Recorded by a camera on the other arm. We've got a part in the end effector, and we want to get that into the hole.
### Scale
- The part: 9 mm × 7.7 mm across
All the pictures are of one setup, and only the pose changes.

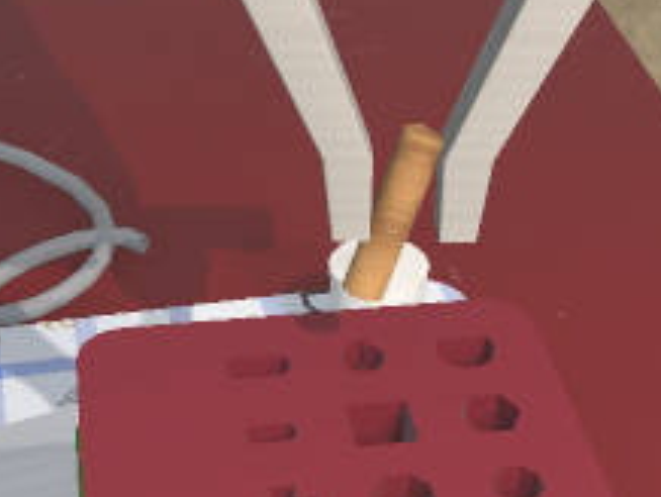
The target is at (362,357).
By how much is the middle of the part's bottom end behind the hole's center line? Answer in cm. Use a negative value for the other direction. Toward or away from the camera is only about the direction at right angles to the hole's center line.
-0.30
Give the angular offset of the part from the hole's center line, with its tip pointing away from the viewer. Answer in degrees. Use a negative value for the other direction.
-13.6
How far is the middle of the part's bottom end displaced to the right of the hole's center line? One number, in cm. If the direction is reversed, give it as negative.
-0.06
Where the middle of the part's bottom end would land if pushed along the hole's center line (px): (358,367)
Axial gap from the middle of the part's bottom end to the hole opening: 1.72 cm

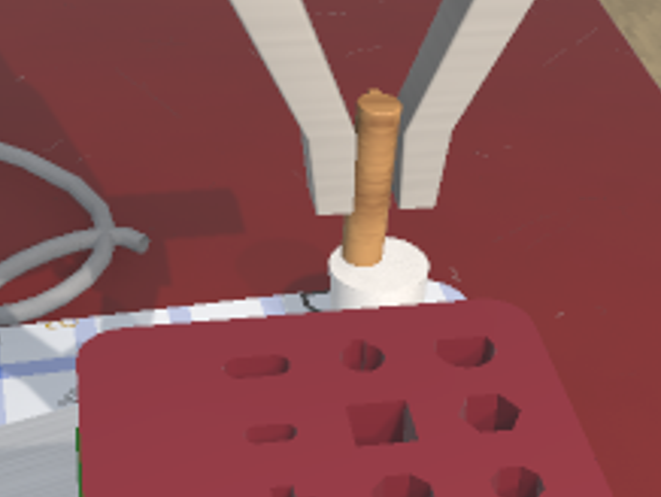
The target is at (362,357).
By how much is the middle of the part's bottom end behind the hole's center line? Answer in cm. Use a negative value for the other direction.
0.49
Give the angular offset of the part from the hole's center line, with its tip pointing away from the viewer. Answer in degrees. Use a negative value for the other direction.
-1.0
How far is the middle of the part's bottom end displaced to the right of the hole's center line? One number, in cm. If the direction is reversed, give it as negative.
-0.10
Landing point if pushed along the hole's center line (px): (357,341)
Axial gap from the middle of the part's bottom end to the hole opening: 1.96 cm

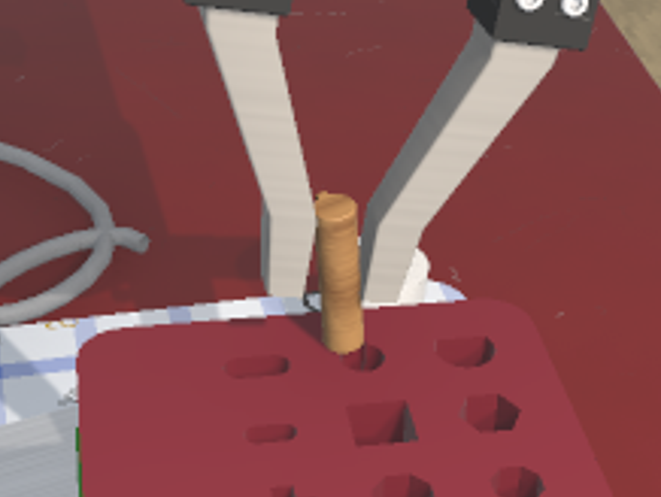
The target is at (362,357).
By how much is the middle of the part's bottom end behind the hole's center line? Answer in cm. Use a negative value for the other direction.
0.41
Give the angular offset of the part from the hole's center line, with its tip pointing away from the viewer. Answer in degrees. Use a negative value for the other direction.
4.1
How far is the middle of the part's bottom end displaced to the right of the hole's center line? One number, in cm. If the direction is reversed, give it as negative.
-0.36
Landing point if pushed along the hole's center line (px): (343,343)
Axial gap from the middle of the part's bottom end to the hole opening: 0.07 cm

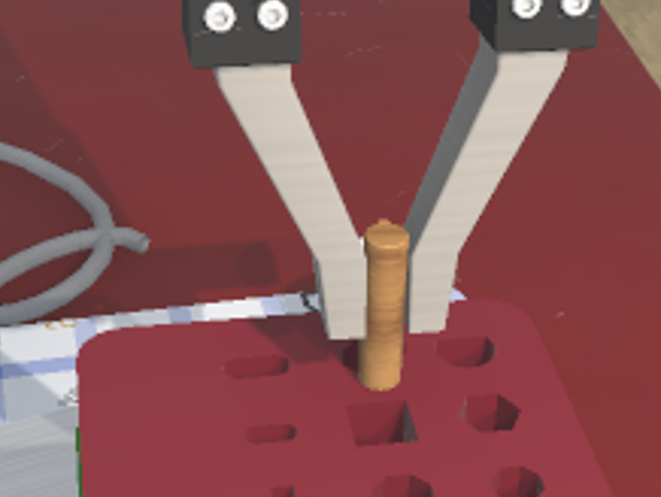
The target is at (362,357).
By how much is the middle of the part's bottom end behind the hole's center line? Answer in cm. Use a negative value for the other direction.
-0.60
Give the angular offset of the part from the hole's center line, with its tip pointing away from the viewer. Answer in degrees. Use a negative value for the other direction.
-0.5
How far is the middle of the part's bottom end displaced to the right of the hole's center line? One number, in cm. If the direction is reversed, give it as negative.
0.34
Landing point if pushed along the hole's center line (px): (379,378)
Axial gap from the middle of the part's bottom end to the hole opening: 0.02 cm

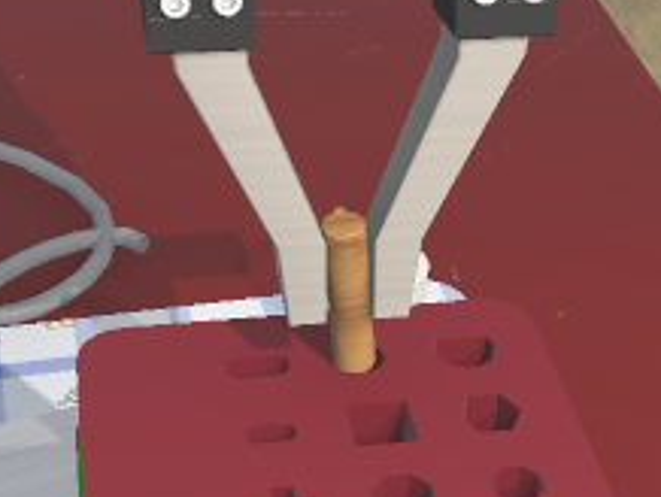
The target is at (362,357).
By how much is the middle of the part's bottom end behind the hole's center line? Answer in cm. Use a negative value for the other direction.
-0.17
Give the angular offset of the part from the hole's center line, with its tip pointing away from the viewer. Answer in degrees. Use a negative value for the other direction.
2.9
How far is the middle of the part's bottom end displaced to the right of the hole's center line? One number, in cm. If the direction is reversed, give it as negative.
-0.14
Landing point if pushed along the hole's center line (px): (354,362)
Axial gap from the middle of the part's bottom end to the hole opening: 0.05 cm

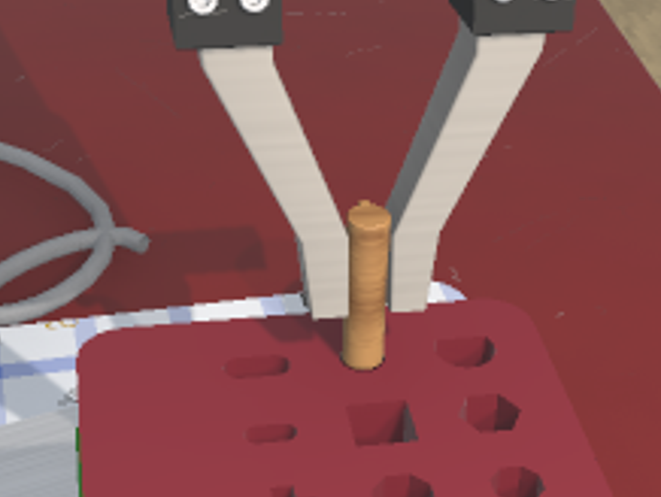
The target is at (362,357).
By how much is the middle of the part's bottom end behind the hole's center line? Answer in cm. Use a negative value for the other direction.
0.00
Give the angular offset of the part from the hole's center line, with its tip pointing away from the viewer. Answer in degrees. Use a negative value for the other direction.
0.0
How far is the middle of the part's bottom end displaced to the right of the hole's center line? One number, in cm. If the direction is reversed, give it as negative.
0.00
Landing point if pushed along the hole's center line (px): (362,357)
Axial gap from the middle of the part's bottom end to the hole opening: 0.01 cm

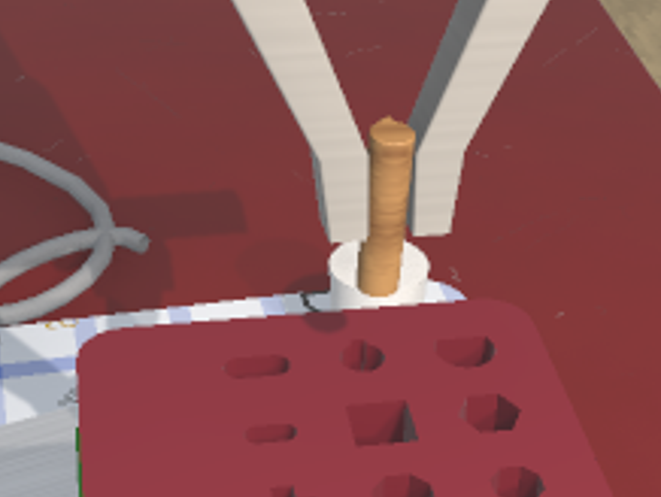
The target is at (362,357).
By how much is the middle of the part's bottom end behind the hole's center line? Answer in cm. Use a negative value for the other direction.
-0.35
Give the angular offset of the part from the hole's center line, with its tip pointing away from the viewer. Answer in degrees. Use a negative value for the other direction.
0.2
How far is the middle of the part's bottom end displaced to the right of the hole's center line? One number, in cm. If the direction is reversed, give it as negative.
0.21
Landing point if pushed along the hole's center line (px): (372,369)
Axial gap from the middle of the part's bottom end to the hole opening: 1.92 cm

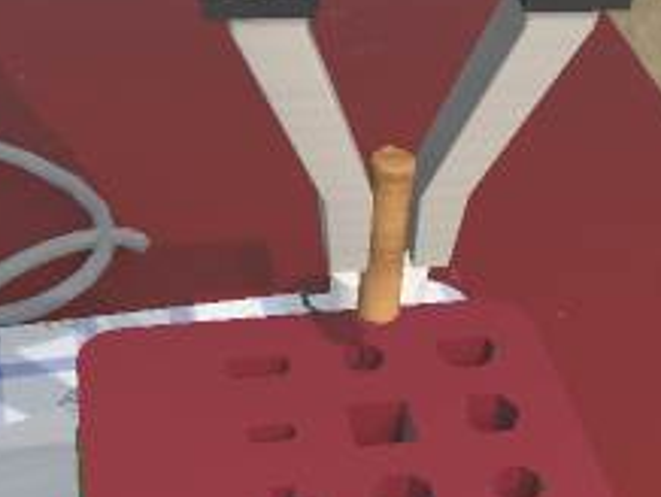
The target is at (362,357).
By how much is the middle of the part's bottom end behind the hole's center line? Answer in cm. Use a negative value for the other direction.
-0.23
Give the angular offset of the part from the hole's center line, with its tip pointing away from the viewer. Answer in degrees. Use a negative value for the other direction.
-2.2
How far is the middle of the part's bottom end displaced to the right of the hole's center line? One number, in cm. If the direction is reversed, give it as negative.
0.23
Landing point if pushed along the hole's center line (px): (374,365)
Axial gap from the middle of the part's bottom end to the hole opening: 1.26 cm
